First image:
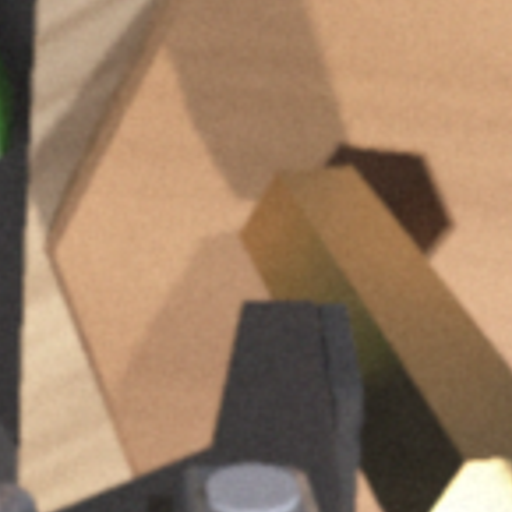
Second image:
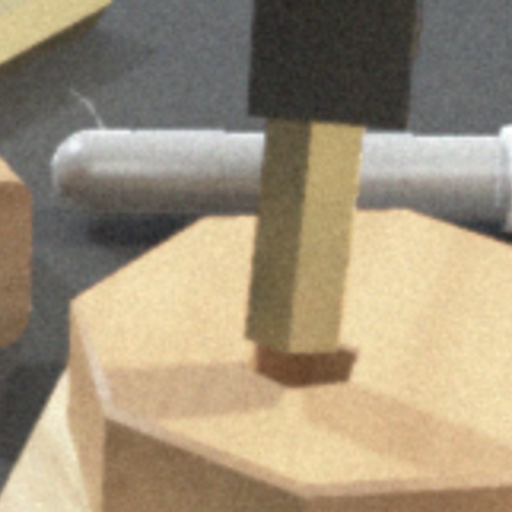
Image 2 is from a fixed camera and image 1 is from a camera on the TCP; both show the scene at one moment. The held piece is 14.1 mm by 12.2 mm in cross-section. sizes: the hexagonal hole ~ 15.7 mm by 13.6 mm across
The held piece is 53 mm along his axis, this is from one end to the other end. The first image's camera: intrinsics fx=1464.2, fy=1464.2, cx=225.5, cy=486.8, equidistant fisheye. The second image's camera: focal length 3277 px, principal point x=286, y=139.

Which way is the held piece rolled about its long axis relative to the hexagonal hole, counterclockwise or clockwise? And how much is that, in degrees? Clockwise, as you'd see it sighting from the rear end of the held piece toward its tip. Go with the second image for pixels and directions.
counterclockwise, 5 deg
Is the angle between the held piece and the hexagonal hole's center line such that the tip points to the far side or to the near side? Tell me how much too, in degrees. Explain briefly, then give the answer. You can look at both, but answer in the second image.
Tip at x=292, y=336
20 mm back along its center line: x=308, y=187
If it were straight, that would be at x=302, y=197
The difference has a component of 12.7 px to the far side
At about 3.55 px/mm, that's 12.7 / 3.55 = 3.6 mm
Its rear end leans asin(3.6 / 20) = 10° that way, so its tip points to the near side
Final answer: near side, 10 deg
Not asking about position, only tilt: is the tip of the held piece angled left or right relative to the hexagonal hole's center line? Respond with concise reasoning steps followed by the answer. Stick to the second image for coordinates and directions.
Tip at x=292, y=336
20 mm back along its center line: x=308, y=187
If it were straight, that would be at x=302, y=197
The difference has a component of 5.9 px right
At about 7.9 px/mm, that's 5.9 / 7.9 = 0.7 mm
Its rear end leans asin(0.7 / 20) = 2° that way, so its tip points left
Final answer: left
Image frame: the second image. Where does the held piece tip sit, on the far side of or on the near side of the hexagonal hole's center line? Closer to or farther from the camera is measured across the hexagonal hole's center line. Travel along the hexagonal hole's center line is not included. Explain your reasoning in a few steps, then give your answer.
The second image: tip at x=292, y=336, hexagonal hole at x=302, y=358
The first image: tip at x=312, y=230, hexagonal hole at x=371, y=217
Let g be the gap along the axis, d the offset away from the second image's camera, and s the offset to the right in the second image
s ≈ -1.4 mm
In the second image it looks 2.7 mm out along the axis: 0.87 g + 0.49 d = 2.7
In the first image it looks -5.6 mm across the axis (right is positive): 0.97 d - 0.23 s = -5.6
Solving: g = 6.5 mm, d = -6.1 mm
Final answer: near side
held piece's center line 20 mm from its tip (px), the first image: x=370, y=320
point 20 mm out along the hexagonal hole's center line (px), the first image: x=393, y=296
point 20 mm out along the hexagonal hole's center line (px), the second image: x=311, y=223
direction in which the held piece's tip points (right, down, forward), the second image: [-0.10, 0.96, 0.27]
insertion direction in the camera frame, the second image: [-0.06, 0.90, 0.44]
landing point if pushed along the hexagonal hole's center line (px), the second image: x=289, y=380
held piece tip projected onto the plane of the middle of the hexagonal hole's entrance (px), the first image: x=308, y=207
